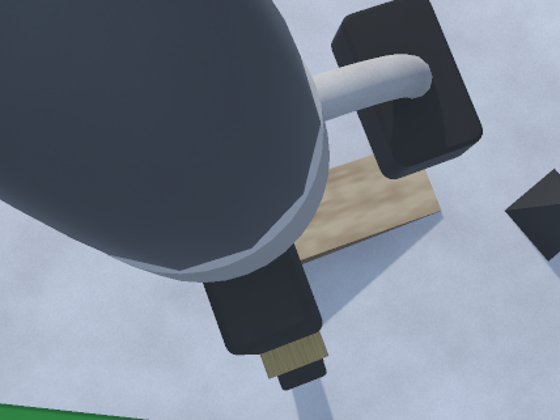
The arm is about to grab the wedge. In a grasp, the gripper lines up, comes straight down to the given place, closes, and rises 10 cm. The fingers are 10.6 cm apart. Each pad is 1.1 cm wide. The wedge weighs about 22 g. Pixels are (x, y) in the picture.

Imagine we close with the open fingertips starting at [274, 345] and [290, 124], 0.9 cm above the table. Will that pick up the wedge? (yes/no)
no
